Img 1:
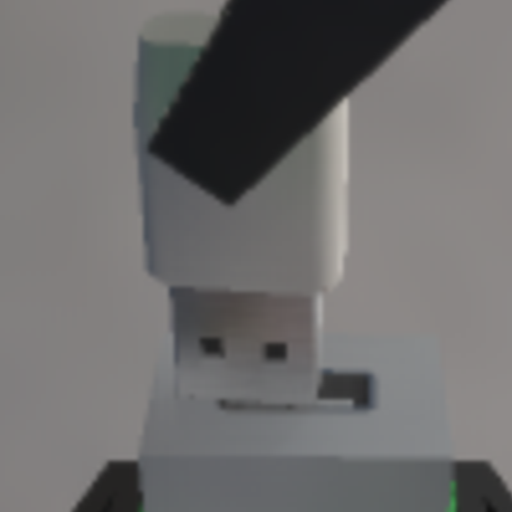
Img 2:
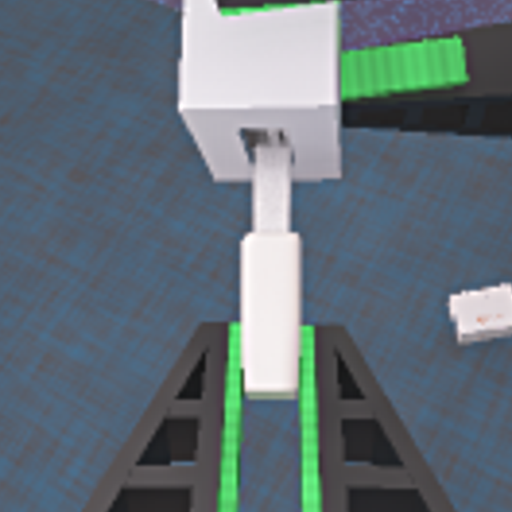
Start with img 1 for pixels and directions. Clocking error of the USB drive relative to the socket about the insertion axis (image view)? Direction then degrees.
CW 6 deg
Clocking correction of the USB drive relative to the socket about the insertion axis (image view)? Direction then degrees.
CCW 6 deg
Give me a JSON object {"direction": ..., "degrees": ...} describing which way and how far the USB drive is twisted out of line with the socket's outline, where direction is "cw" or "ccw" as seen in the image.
{"direction": "cw", "degrees": 6}
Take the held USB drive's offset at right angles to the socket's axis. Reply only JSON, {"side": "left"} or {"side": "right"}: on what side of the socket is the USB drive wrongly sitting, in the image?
{"side": "left"}
